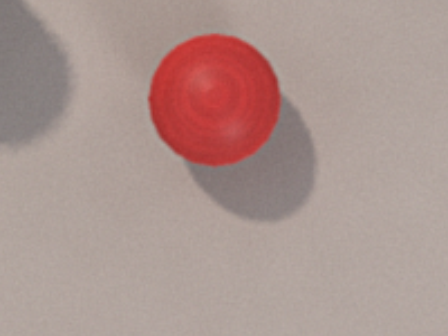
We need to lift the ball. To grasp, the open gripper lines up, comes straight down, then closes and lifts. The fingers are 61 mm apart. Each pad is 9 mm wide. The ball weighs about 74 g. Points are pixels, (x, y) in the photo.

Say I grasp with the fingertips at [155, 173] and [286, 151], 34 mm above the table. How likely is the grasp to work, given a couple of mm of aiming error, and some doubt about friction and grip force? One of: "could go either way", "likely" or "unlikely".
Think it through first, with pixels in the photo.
Way in: clear.
The fingers overlap it by 15 mm from their tips.
They only catch its edge, so the first finger pushes it aside.
Answer: unlikely
